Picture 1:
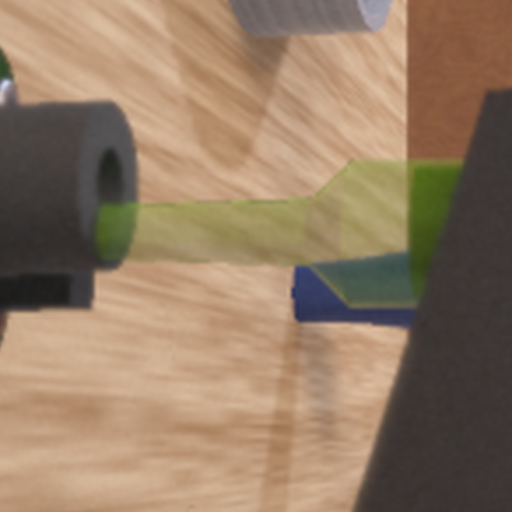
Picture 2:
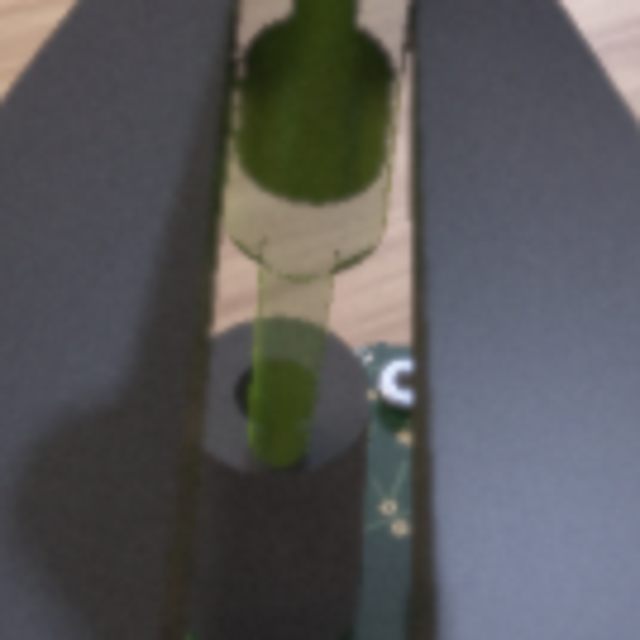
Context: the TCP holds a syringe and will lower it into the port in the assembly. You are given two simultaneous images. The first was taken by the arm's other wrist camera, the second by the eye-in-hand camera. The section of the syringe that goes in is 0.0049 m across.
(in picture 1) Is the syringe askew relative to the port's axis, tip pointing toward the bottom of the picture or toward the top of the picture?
up
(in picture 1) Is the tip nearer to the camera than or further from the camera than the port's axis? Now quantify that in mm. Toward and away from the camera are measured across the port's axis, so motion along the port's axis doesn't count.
nearer, 2.0 mm
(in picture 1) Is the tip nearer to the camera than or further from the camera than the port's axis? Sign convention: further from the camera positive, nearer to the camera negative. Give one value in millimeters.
-2.0
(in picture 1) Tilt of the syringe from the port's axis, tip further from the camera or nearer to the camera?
nearer
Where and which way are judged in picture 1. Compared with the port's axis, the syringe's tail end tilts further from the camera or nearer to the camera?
further
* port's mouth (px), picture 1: [110, 185]
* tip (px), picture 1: [104, 232]
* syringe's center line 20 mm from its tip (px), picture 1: [381, 232]
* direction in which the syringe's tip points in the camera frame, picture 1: [-1.00, 0.00, 0.01]
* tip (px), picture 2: [278, 439]
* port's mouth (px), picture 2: [276, 392]
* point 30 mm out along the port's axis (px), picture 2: [290, 3]
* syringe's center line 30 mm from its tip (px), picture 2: [321, 44]
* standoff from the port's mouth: 0.3 mm
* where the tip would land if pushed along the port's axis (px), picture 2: [278, 443]
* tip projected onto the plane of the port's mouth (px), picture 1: [101, 232]
